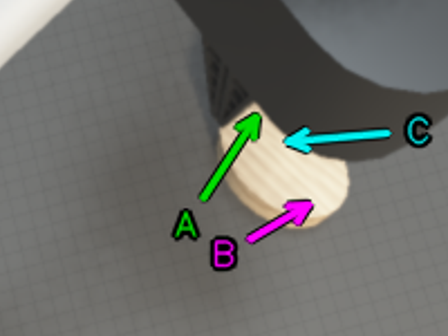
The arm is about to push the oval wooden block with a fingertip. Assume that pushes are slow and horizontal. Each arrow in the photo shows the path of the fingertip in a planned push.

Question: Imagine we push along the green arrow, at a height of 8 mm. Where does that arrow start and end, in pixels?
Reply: From (203, 197) to (256, 117)

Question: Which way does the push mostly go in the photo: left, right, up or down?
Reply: up

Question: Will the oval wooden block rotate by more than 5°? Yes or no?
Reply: Yes
